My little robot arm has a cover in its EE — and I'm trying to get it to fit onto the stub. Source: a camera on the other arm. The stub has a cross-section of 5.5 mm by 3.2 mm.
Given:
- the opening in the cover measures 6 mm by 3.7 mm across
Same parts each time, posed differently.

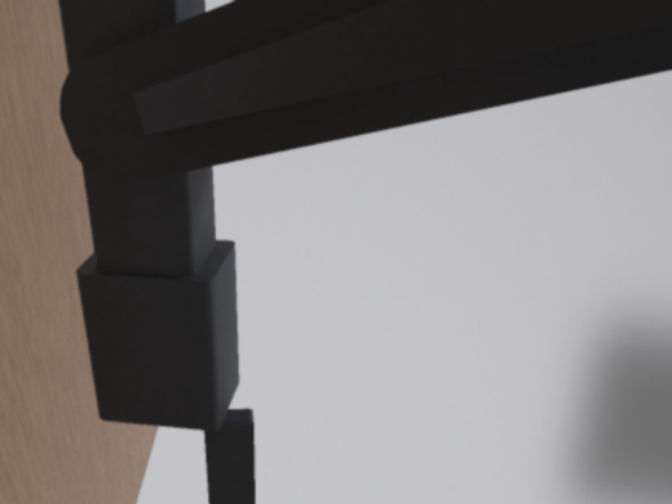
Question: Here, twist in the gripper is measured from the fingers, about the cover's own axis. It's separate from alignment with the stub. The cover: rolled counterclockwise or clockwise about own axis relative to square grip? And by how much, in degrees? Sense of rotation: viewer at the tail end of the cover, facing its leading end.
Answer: 14.2° counterclockwise
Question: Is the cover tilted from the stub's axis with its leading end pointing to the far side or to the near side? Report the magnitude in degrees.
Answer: 0.0°
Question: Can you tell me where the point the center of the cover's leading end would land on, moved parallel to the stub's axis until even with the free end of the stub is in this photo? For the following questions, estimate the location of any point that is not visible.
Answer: (172, 402)

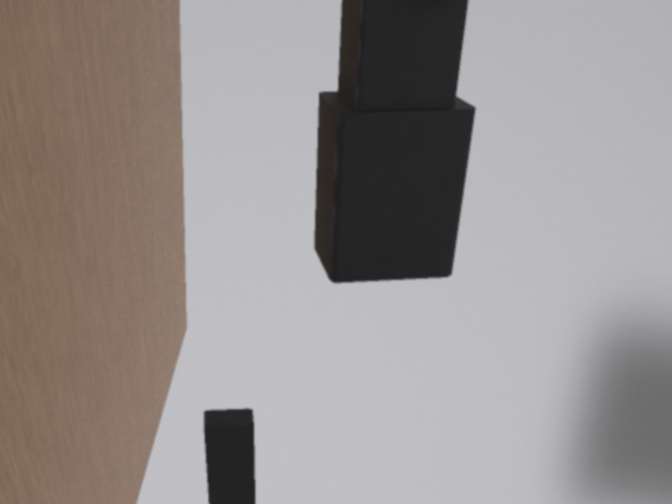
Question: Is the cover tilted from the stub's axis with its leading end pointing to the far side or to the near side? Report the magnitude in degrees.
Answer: 0.0°
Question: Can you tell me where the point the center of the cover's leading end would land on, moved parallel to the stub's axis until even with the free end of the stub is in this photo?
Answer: (371, 361)

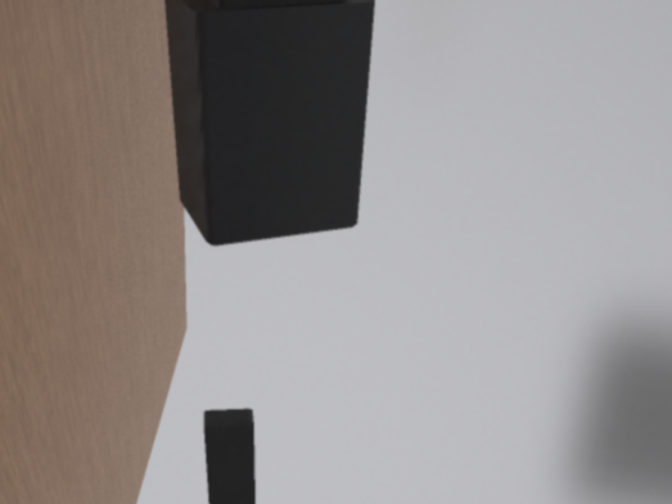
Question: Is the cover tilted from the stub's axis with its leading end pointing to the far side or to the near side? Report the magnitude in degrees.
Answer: 4.3° to the far side
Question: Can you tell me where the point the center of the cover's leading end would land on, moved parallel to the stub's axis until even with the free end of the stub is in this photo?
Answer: (267, 427)

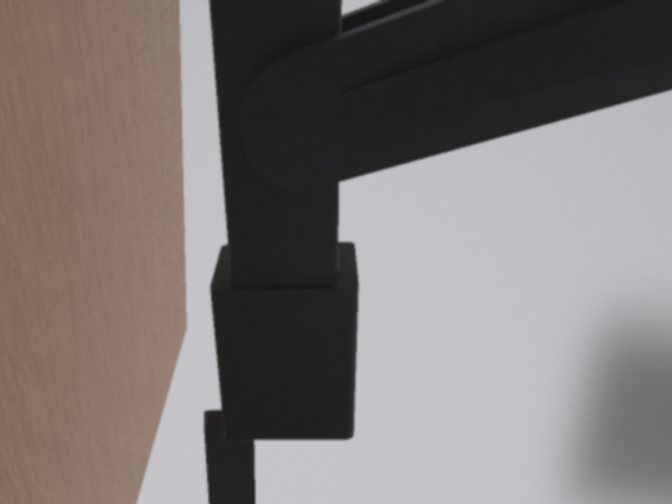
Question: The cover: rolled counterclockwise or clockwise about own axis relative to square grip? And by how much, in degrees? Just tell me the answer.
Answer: 0.0°
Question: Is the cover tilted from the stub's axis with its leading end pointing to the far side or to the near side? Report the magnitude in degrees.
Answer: 1.5° to the far side
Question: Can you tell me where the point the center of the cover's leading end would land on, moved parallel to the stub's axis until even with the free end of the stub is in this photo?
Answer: (290, 416)

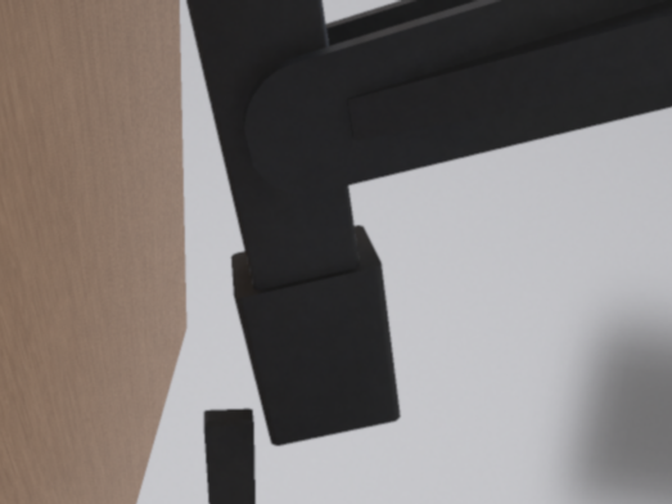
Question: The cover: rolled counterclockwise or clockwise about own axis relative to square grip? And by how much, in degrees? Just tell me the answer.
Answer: 0.1° clockwise
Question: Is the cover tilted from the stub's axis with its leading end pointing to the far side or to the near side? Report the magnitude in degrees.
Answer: 1.2° to the far side
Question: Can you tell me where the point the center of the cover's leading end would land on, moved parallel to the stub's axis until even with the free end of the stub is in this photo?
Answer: (328, 418)

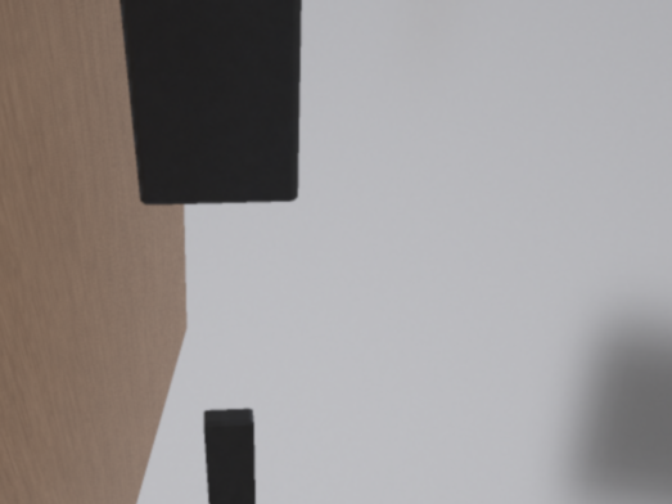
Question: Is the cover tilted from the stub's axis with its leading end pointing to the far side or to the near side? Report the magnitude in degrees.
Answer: 0.0°
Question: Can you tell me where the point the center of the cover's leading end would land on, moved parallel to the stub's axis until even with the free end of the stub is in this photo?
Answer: (228, 414)

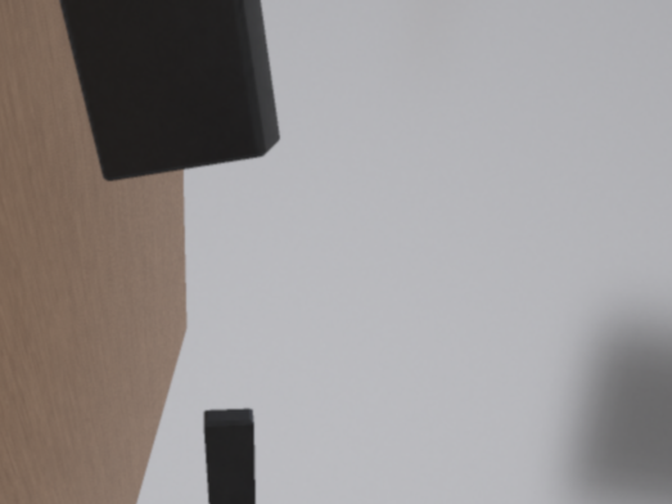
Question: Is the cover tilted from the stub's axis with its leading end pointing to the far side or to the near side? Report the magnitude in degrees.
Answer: 8.6° to the near side
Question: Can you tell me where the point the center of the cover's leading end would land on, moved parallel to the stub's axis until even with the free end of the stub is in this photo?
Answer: (212, 430)

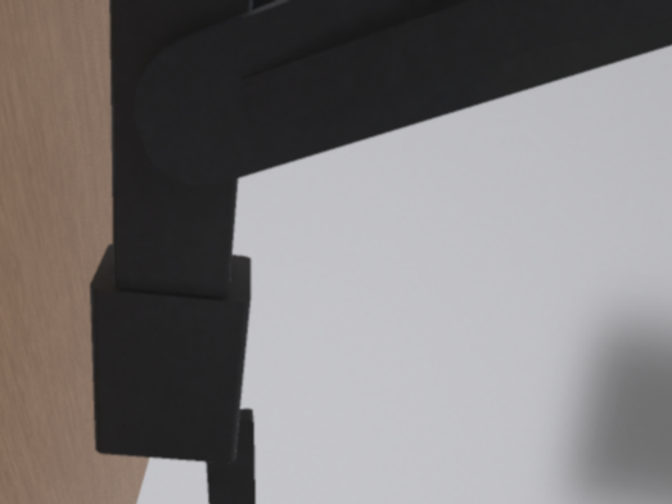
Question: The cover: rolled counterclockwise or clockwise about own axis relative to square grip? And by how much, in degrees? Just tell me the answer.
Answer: 2.8° clockwise
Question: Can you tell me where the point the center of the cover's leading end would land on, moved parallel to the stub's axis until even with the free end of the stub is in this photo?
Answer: (171, 444)
